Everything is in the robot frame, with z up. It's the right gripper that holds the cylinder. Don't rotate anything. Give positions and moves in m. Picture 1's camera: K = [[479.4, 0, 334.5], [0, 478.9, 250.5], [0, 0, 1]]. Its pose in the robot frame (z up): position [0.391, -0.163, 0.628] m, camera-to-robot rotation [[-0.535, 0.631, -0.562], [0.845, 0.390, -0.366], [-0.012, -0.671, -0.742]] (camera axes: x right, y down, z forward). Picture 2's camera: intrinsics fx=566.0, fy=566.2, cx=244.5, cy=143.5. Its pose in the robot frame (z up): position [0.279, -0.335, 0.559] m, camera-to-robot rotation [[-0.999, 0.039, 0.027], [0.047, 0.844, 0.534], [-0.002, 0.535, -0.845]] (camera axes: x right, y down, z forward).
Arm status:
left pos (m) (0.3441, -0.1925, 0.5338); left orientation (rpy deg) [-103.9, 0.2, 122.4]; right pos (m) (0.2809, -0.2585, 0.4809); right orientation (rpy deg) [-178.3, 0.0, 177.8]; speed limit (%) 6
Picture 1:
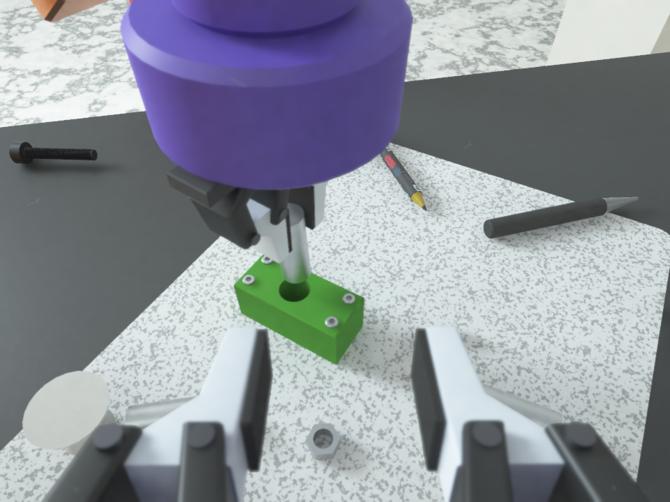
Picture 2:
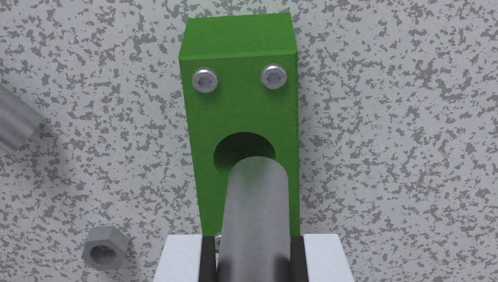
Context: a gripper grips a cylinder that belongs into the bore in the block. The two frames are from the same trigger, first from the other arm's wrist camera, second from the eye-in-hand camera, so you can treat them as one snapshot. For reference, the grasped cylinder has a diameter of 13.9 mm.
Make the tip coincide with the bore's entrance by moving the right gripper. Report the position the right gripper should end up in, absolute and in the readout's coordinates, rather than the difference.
(0.2840, -0.2583, 0.4710)

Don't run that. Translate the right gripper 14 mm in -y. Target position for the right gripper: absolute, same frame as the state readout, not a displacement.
(0.2809, -0.2725, 0.4809)
